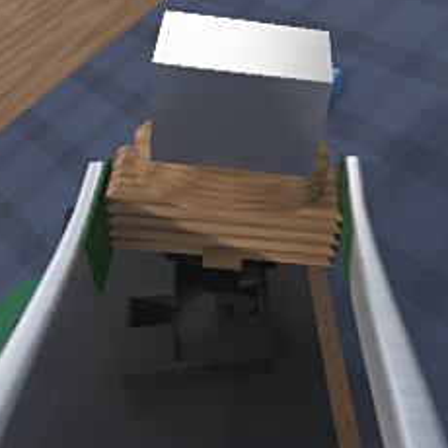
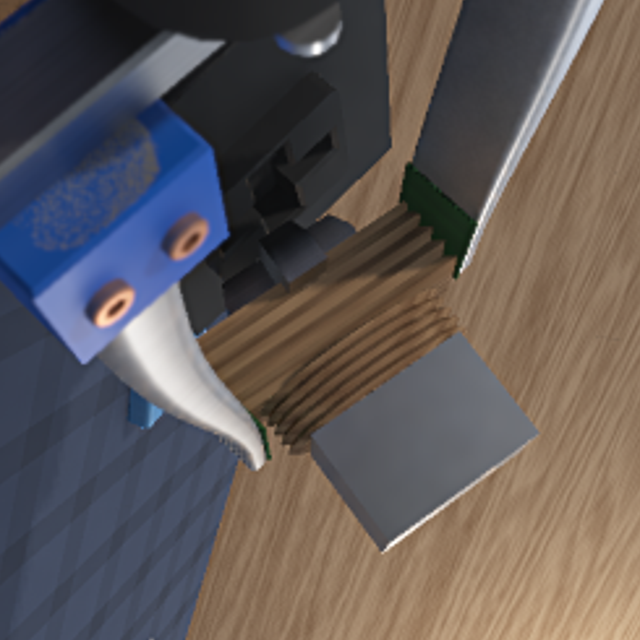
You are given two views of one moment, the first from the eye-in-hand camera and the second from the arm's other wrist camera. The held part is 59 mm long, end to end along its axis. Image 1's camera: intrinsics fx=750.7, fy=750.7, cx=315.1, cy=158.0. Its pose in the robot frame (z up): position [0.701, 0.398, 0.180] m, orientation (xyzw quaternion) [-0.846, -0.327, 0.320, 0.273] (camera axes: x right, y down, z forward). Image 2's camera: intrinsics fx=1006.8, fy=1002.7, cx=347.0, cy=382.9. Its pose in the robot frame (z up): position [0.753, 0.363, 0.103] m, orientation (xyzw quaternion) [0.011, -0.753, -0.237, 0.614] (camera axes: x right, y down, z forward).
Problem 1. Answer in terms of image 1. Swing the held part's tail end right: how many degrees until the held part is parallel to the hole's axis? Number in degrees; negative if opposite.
-9
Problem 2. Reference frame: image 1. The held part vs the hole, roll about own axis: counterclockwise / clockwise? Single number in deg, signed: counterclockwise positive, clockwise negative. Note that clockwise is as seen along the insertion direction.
-6
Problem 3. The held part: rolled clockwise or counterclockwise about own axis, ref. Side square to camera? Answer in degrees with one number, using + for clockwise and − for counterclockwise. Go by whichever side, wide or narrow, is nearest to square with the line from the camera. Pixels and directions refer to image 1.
-1
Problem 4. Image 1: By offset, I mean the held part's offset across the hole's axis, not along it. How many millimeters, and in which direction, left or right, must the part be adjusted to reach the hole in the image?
8.0 mm, left
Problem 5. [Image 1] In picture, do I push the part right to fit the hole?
No
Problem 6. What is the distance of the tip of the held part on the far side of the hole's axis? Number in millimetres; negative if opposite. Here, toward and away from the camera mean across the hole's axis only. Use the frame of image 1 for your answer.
+10.0
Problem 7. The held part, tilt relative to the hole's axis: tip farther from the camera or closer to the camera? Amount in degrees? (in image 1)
0°
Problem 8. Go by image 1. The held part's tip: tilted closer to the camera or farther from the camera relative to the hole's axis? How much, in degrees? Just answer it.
0°
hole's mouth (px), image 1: (194, 303)
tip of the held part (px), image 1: (221, 253)
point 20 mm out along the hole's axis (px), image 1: (185, 245)
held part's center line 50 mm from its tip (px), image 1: (241, 84)
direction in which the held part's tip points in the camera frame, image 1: [-0.16, 0.77, 0.61]
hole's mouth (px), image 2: (279, 194)
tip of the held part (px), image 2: (276, 255)
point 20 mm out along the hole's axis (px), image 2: (354, 263)
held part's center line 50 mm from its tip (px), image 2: (428, 455)
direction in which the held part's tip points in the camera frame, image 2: [-0.59, -0.79, 0.18]
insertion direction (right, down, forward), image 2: [-0.71, -0.68, 0.19]
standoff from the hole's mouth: 4.7 mm
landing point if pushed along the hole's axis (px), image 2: (260, 240)
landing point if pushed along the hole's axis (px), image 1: (223, 266)
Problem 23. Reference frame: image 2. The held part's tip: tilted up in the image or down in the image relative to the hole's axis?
up
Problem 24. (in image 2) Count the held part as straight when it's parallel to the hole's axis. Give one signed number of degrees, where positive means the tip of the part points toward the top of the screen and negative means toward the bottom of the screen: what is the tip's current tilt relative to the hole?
9
